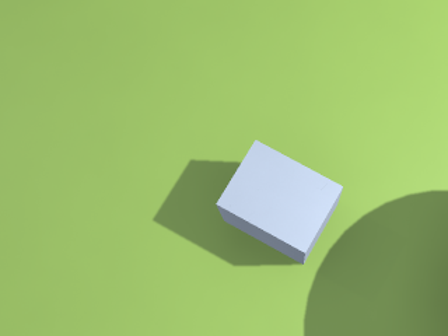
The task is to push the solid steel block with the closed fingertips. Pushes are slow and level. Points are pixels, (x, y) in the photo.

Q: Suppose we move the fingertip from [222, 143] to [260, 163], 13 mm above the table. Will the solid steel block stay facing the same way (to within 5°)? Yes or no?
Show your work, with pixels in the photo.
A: In the photo, it goes mostly right.
The center of mass is at [280, 204].
The push's line passes above the center of mass.
Pushing right, above the center of mass, turns it clockwise.
Answer: No
